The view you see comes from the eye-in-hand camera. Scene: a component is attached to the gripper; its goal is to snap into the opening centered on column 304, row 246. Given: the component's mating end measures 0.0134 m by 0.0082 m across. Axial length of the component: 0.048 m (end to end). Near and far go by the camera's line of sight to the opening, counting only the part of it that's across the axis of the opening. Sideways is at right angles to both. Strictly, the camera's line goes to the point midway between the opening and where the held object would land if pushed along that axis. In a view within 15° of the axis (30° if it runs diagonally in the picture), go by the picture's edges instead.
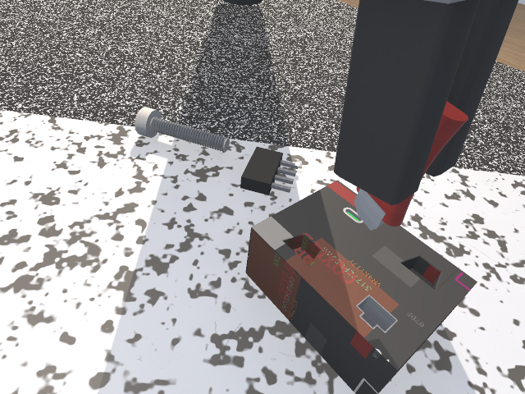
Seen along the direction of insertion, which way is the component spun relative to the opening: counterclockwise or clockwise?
It's spun clockwise.

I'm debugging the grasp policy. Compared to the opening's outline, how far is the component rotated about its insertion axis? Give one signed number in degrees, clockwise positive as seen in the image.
16°

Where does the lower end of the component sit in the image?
x=369, y=221

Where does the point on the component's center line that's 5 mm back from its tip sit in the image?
x=374, y=211

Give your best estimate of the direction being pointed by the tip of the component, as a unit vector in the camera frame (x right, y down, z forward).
[-0.18, 0.73, 0.66]

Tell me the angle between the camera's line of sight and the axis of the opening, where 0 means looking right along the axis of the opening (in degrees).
41°

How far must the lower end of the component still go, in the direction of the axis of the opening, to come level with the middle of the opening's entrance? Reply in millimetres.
23 mm

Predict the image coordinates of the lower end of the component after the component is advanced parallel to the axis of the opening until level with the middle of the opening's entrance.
x=351, y=261

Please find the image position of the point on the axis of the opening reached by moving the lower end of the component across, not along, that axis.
x=315, y=205
